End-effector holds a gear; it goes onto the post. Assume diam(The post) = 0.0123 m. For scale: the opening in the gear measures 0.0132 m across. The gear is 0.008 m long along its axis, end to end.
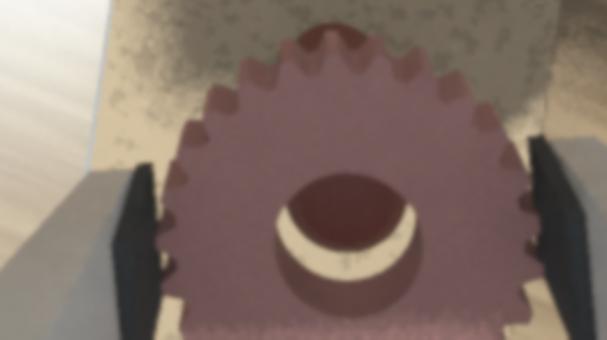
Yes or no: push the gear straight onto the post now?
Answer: Yes. It's lined up and straight, so guide it straight on.
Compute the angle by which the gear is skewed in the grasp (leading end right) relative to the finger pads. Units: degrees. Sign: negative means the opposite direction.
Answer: 0
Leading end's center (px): x=345, y=211
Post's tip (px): x=346, y=197
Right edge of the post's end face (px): x=394, y=193
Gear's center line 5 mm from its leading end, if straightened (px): x=347, y=231
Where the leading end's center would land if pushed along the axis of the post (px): x=343, y=196
